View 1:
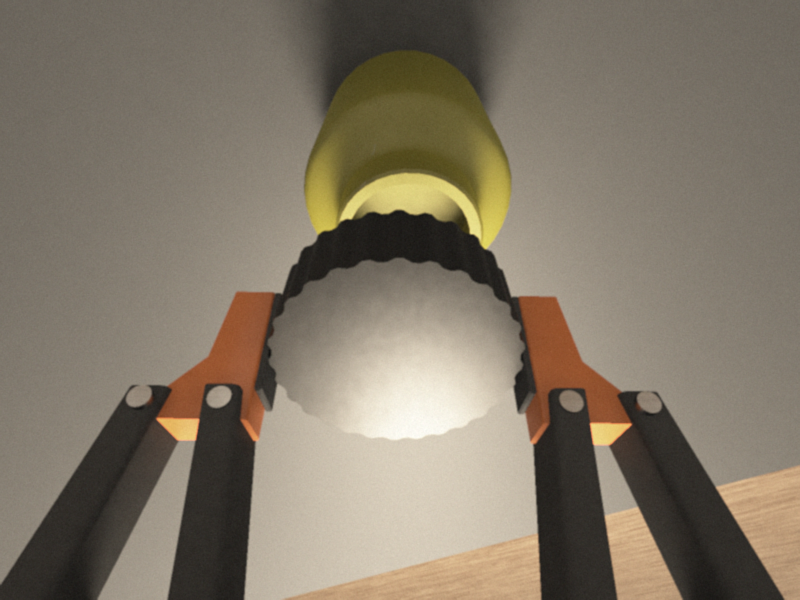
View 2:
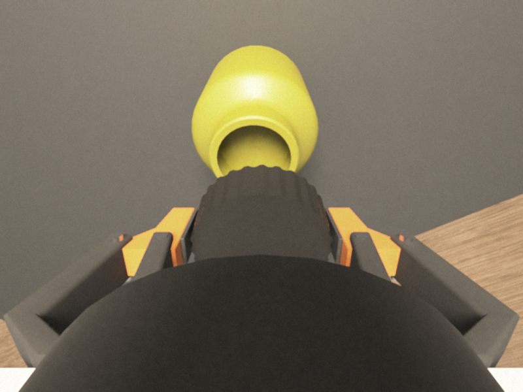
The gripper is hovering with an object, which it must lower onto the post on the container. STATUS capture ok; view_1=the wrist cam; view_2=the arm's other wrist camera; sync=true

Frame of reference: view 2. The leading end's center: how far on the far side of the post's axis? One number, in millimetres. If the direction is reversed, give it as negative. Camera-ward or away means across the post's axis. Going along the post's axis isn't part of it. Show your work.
View 2: leading end at [261, 218], post at [254, 160]
View 1: leading end at [396, 309], post at [409, 241]
Let g be the gap along the axis, d the offset away from view 2's camera, and s the offset to the right in view 2
s ≈ 4.1 mm
In view 2 it looks 25.0 mm out along the axis: 0.5 g + 0.87 d - 0.02 s = 25.0
In view 1 it looks 16.4 mm out along the axis: 0.52 g - 0.85 d - 0.07 s = 16.4
Solving: g = 40.8 mm, d = 5.4 mm
So: 5.4
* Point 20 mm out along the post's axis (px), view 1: [410, 277]
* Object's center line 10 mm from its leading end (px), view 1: [396, 337]
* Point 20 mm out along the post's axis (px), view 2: [253, 181]
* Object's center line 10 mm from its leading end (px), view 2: [261, 234]
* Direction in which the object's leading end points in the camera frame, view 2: [0.00, -0.60, 0.80]
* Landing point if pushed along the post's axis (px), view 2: [261, 168]
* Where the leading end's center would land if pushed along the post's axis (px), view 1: [397, 226]

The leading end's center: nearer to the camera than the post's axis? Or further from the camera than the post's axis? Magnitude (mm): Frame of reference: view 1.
5.6 mm nearer

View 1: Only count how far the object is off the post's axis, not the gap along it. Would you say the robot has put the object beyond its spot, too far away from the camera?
No
